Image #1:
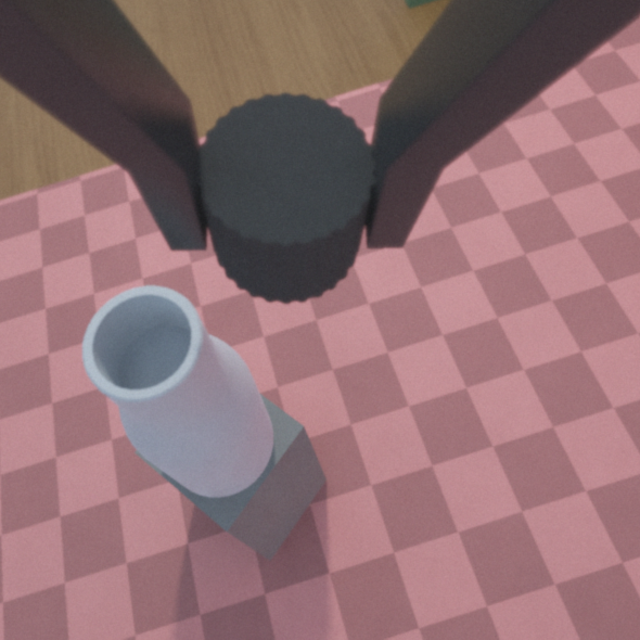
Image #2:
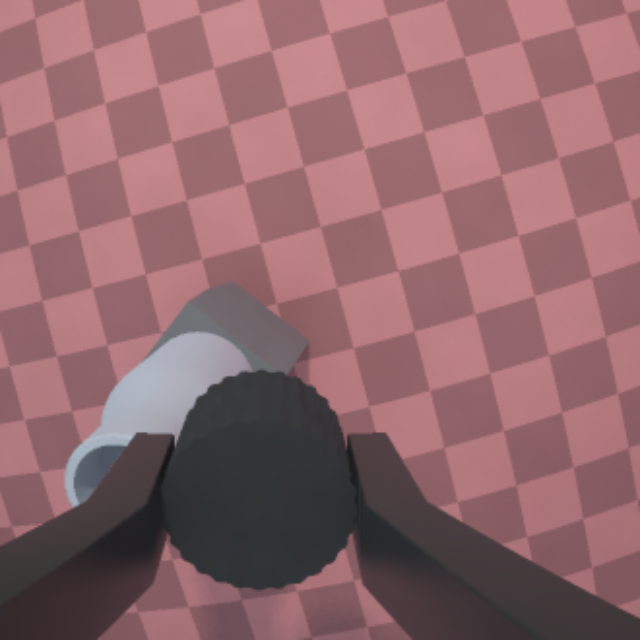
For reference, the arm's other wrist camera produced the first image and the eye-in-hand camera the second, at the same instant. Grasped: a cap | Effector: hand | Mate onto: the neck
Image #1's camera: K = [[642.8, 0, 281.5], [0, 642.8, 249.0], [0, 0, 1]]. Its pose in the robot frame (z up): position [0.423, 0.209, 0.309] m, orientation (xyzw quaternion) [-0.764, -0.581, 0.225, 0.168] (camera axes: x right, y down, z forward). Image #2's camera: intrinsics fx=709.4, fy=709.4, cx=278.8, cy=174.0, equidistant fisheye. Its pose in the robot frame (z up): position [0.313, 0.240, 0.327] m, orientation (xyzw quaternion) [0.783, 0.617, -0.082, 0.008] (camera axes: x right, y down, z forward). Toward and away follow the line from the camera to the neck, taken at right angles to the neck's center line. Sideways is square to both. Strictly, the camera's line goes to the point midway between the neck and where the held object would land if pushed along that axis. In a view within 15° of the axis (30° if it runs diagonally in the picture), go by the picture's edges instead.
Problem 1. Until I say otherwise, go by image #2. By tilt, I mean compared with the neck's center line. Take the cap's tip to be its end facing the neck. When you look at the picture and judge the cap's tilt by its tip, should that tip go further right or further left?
The tip should go further right.
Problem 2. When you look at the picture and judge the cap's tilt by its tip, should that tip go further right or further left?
The tip should go further right.
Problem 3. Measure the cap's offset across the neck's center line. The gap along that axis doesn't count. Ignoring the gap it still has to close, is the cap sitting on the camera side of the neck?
Yes
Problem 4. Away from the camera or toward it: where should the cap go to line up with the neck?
Away from it
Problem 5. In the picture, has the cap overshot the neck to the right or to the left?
It has overshot to the right.
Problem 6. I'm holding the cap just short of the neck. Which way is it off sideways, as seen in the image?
Right.
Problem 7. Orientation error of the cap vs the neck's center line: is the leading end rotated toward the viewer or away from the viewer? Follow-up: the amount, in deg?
1 deg toward
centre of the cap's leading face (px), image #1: (286, 234)
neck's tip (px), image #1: (141, 340)
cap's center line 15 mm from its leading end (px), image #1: (285, 199)
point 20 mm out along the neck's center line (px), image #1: (112, 303)
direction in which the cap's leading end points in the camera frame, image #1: [0.01, 0.43, 0.90]
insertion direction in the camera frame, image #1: [0.09, 0.48, 0.87]
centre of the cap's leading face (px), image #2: (262, 445)
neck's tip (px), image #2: (120, 490)
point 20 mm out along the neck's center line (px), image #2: (91, 527)
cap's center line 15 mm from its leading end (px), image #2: (260, 478)
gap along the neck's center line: 1.32 cm
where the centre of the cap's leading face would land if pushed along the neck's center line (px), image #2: (268, 425)
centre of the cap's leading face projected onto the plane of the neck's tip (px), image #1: (291, 263)
